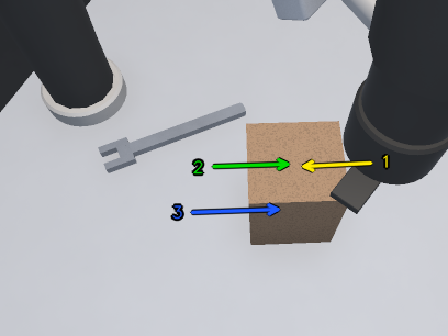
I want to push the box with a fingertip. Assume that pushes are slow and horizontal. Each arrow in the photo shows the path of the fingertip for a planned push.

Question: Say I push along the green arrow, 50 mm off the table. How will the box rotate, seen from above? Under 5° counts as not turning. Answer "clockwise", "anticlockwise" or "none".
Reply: clockwise
